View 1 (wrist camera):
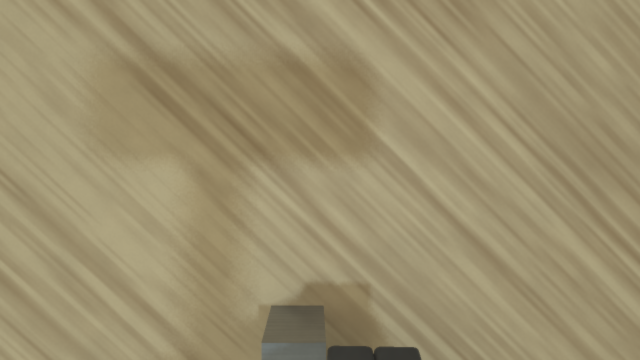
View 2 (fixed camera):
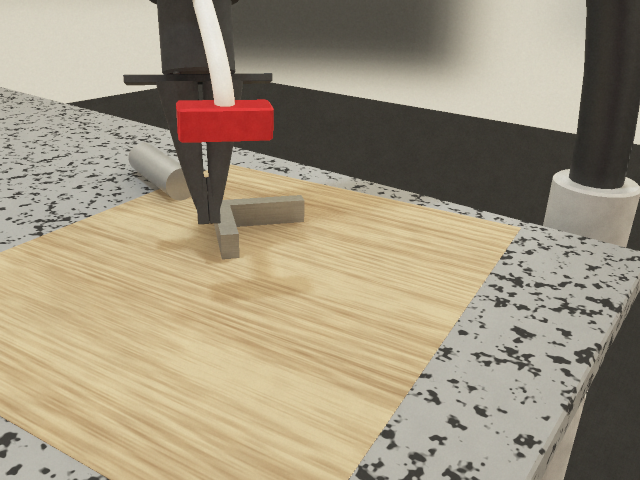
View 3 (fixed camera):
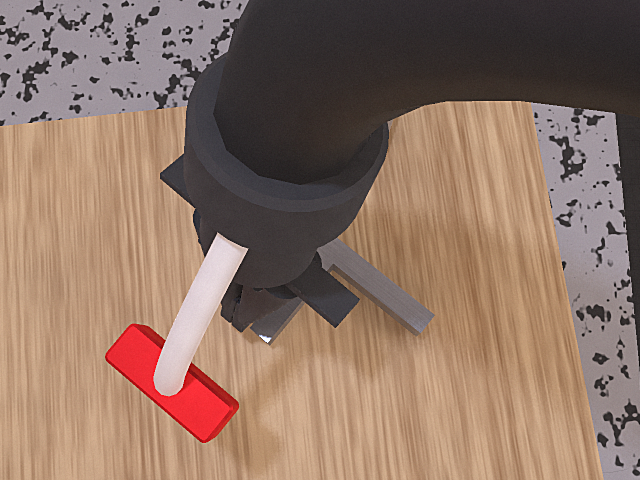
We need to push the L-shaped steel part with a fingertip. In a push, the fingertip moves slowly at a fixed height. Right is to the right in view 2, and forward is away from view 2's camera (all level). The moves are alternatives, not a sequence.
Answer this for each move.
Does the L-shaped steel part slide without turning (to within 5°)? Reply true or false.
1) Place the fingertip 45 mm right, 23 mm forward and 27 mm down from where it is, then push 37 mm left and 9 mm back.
false
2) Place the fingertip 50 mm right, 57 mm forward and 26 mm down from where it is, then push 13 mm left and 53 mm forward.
false
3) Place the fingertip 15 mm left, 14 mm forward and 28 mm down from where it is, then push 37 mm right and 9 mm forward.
false
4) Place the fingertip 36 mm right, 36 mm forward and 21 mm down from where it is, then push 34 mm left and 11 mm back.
false
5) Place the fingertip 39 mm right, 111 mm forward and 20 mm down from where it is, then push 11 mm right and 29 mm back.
false
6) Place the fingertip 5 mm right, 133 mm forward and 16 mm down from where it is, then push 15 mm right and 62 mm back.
true
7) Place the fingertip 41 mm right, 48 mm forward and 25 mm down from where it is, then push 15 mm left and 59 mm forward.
false
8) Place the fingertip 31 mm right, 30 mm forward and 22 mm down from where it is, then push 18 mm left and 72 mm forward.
true
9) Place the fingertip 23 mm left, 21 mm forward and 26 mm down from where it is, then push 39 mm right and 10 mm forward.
false
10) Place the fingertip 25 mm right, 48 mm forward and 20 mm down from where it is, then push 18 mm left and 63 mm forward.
true
